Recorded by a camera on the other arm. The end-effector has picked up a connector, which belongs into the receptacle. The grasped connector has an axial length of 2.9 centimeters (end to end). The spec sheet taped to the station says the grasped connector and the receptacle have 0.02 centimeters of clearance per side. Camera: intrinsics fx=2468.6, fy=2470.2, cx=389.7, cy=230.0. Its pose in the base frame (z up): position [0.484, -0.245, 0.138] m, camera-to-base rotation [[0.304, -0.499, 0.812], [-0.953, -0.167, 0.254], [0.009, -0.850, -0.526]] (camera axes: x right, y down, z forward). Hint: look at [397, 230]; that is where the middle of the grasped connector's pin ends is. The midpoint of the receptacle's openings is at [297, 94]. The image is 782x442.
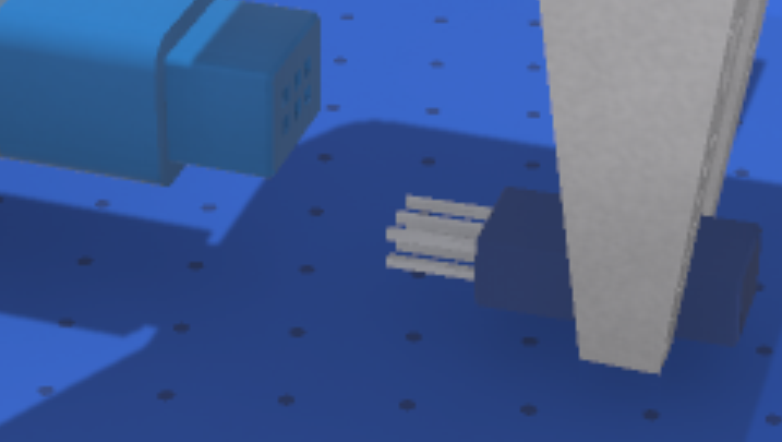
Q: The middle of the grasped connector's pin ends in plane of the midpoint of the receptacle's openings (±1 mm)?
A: no

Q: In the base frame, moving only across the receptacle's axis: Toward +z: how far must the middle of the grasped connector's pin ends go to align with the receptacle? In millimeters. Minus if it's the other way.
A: 11.2

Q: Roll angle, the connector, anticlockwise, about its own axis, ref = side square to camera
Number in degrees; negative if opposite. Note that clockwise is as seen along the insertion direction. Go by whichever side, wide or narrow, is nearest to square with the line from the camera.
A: 33

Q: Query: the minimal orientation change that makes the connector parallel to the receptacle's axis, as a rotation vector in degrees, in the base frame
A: [1, 0, 0]

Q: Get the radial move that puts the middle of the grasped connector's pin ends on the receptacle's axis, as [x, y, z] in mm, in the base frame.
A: [-0.4, 0.0, 11.2]

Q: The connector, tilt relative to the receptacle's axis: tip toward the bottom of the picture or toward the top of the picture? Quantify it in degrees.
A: 1 degree down

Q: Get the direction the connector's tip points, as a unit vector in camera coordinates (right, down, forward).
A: [-0.95, -0.15, 0.27]

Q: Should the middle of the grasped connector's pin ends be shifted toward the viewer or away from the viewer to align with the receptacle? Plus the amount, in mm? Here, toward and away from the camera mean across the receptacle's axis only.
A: 6.2 mm toward

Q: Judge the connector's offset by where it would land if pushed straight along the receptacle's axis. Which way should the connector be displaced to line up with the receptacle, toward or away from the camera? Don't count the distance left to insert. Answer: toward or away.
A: toward

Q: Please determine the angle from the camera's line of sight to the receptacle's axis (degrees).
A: 73

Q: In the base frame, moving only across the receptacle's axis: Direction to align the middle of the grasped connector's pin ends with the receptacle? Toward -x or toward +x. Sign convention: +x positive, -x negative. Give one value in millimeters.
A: -0.4

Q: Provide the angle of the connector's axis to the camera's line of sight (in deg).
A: 75

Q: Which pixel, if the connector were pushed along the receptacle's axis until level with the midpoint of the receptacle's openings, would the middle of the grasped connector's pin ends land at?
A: [300, 213]

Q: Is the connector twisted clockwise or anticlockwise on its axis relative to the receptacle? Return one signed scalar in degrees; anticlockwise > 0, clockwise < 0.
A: 0

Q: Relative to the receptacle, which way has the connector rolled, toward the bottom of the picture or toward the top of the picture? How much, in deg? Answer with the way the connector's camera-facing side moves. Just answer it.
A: 0 degrees
